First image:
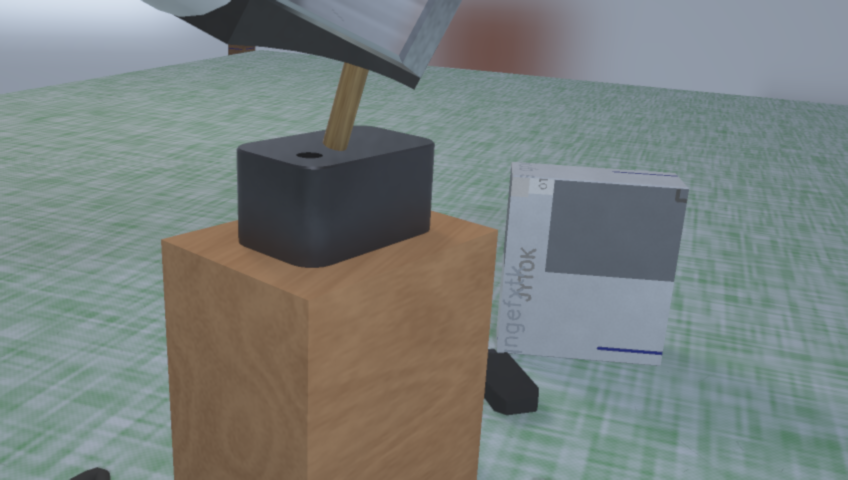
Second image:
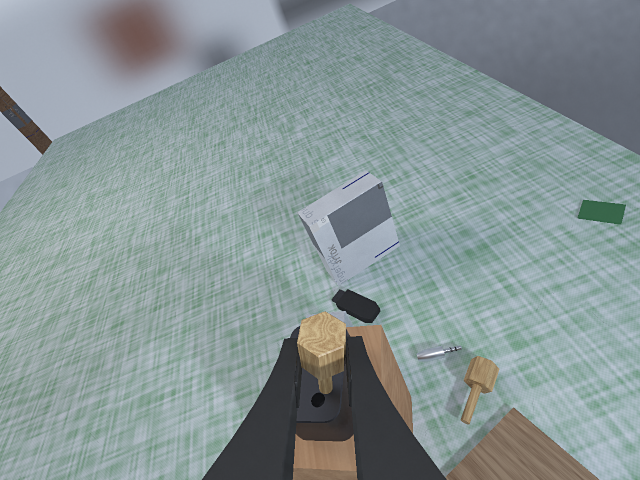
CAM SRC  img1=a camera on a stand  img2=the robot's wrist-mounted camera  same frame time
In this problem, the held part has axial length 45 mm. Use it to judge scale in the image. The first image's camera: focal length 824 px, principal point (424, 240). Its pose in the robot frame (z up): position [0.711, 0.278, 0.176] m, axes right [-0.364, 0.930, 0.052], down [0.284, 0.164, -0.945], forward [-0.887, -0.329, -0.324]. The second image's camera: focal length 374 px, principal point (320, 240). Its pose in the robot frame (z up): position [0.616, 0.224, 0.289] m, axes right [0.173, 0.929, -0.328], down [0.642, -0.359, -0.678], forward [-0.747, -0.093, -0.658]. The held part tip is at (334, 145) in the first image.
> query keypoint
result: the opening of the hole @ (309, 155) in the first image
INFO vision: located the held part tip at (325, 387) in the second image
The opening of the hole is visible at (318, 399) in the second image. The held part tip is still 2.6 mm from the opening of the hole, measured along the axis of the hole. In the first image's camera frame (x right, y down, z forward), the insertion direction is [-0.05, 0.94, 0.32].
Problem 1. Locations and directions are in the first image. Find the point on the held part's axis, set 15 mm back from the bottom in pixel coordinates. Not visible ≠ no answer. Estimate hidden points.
(350, 88)
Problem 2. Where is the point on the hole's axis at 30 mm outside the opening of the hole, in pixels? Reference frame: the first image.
(310, 29)
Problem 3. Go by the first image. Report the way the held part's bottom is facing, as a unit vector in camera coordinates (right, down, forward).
[-0.30, 0.84, 0.45]
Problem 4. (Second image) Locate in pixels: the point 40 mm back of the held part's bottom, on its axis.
(322, 340)
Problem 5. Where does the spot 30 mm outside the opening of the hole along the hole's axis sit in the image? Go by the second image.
(293, 370)
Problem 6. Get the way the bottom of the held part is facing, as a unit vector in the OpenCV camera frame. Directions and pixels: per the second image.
[0.04, 0.72, 0.69]
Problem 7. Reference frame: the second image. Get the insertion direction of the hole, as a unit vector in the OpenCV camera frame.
[0.33, 0.68, 0.66]
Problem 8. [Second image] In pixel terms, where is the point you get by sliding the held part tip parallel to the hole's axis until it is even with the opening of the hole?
(327, 389)
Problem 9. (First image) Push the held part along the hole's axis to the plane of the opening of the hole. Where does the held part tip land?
(334, 155)
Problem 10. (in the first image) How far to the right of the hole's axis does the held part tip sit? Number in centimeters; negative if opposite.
0.61
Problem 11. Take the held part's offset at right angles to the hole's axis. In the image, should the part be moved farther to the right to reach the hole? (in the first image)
No
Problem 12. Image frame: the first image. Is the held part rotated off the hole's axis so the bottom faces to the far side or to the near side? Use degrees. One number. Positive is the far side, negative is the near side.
10
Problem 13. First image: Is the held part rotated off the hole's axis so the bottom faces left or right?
left
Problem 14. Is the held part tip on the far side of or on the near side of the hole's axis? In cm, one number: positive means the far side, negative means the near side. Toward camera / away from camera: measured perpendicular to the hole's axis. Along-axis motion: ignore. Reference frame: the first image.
0.02
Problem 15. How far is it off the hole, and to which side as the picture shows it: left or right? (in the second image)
4.6 mm to the right
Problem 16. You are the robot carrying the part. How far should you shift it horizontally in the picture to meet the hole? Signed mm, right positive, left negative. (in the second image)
-4.6 mm
